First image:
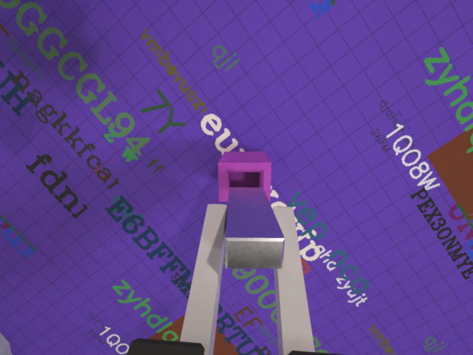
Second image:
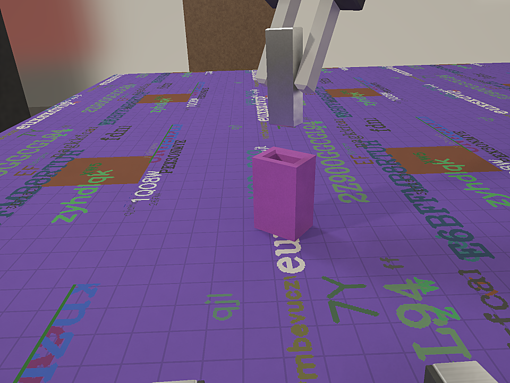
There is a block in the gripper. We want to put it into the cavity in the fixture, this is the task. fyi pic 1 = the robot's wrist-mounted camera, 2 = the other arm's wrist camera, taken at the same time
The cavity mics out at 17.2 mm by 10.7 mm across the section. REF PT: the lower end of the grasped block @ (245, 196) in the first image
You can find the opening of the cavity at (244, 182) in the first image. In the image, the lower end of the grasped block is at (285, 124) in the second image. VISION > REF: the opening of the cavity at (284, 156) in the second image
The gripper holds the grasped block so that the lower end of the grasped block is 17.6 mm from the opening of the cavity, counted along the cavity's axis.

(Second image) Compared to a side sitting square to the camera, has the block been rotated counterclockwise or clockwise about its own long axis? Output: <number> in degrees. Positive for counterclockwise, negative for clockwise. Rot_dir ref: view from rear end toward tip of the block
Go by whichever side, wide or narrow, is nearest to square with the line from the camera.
-33.0
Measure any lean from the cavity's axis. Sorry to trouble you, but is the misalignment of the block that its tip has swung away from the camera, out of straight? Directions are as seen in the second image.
No
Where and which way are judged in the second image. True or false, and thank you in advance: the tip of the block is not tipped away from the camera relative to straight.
True
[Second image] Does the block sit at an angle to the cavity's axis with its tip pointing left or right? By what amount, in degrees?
1.7 degrees right
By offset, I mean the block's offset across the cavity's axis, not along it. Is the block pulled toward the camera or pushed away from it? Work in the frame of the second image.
pushed
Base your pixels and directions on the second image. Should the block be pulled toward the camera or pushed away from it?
pulled
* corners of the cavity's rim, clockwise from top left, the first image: (228, 172), (260, 172), (260, 192), (228, 192)
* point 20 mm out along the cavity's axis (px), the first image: (244, 193)
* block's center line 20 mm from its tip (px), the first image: (248, 213)
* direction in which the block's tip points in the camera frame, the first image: [0.00, -0.22, 0.97]
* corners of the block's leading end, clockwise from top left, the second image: (270, 124), (278, 121), (301, 124), (293, 127)
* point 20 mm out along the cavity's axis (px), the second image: (284, 120)
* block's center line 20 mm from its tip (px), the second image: (285, 86)
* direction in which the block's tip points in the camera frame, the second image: [0.05, 0.91, 0.41]
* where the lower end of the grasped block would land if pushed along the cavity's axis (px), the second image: (285, 154)
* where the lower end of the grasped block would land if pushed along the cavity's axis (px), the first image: (245, 186)
